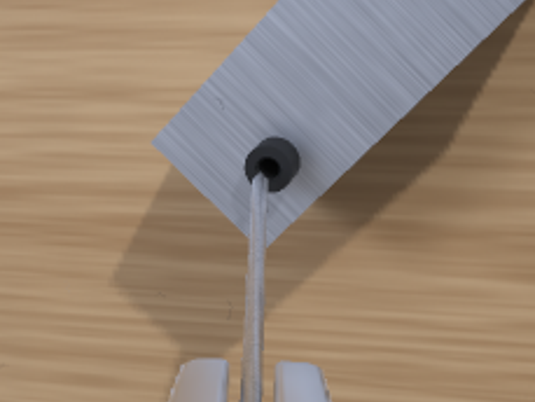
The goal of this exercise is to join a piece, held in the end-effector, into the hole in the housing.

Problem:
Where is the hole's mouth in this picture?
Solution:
(268, 169)

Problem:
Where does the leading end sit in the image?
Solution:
(260, 172)

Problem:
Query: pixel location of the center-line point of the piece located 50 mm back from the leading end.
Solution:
(253, 333)

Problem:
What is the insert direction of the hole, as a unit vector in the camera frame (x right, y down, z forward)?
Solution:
[0.27, -0.34, 0.90]

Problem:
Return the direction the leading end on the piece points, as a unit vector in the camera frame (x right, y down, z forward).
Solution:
[-0.02, -0.44, 0.90]

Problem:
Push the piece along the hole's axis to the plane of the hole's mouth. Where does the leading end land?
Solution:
(260, 172)

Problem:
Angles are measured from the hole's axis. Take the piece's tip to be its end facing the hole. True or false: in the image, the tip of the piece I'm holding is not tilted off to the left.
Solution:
False

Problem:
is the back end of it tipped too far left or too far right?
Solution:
right

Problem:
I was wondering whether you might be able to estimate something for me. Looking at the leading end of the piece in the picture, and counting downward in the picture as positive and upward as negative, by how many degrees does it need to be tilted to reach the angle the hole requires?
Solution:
+5°

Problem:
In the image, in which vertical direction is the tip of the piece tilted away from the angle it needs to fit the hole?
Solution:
Up
